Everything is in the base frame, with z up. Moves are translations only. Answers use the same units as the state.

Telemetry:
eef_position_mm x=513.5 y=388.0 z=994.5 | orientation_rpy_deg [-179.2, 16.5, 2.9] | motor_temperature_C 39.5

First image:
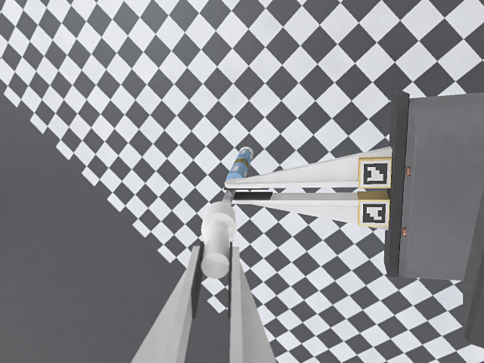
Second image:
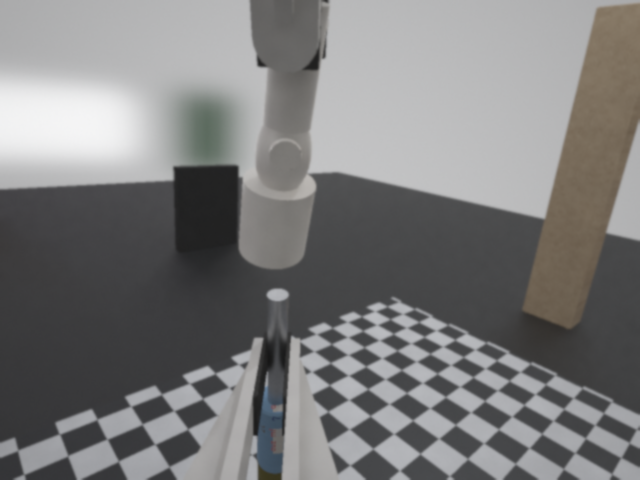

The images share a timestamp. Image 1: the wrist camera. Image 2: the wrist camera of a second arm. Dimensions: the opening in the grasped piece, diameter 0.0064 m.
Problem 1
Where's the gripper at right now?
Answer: x=513.5 y=388.0 z=994.5
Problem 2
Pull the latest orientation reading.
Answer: [-179.2, 16.5, 2.9]
